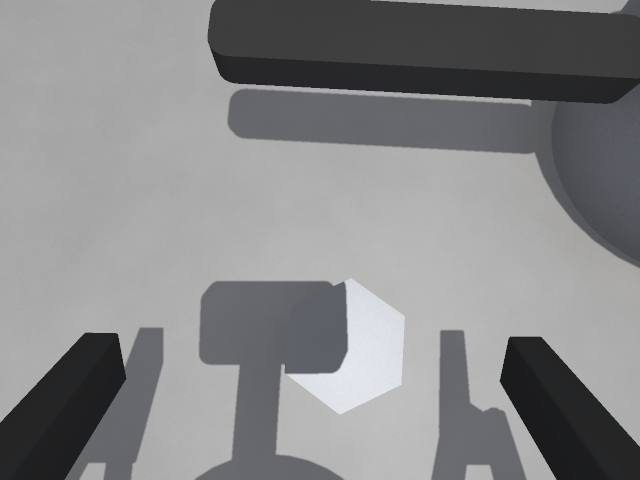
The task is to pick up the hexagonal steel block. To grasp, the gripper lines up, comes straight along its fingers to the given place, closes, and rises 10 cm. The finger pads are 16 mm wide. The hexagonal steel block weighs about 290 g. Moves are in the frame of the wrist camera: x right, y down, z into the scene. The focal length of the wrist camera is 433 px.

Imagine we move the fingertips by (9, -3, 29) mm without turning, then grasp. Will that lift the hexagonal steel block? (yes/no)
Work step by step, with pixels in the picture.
Open fingertips: (187, 326) and (494, 329)
Their height above the table: 24 mm
Way in: clear.
The fingers overlap it by 12 mm from their tips.
Width at the pads: 38 mm
Once gripped, the pads press on it head-on.
Weight: about 290 g
Center of mass: (342, 343)
The pads can hold that.
Answer: yes
